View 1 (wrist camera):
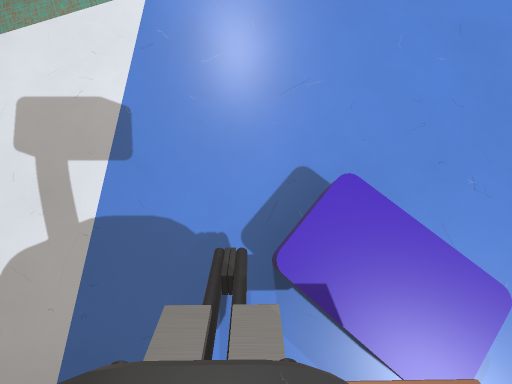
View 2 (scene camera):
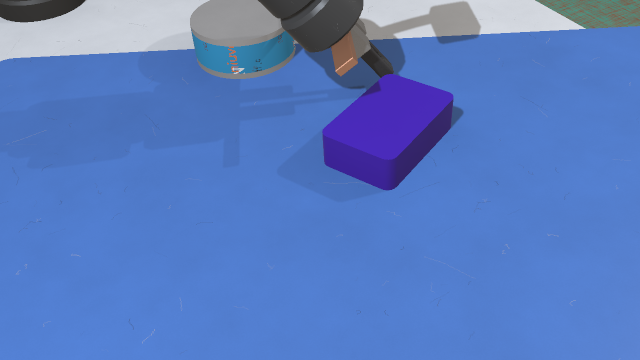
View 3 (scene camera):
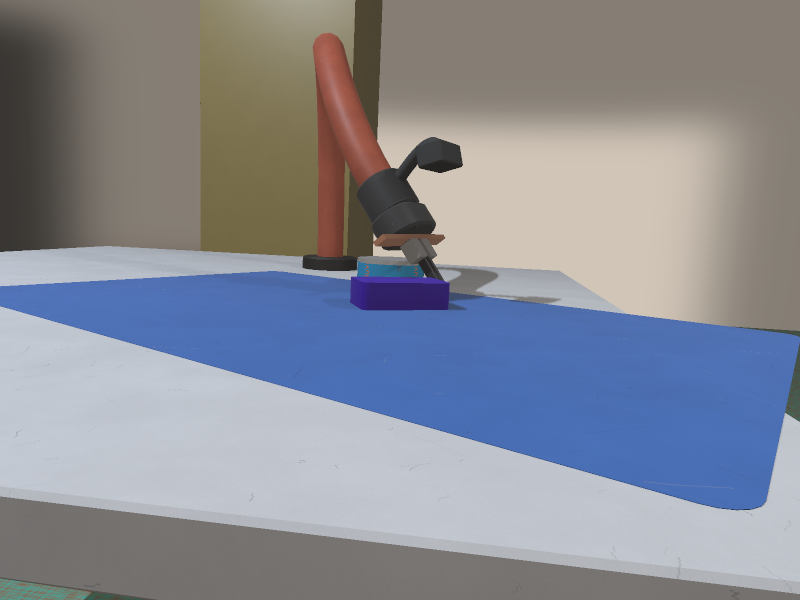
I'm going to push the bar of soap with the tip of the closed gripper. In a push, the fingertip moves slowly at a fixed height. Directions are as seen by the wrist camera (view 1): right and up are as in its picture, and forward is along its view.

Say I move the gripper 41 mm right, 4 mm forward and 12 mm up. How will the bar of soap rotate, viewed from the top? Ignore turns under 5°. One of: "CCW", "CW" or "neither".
CW
